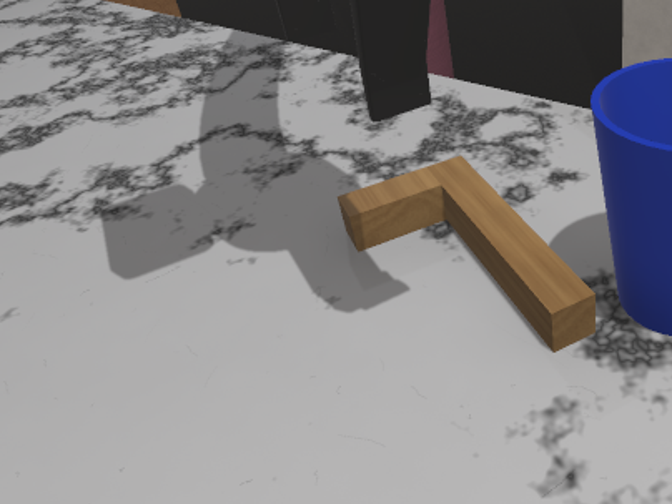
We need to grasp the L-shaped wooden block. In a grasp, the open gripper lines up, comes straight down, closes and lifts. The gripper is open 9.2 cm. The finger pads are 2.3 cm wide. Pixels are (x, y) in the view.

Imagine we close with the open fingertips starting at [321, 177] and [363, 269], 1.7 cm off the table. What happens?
It's held firmly, and lifts cleanly.
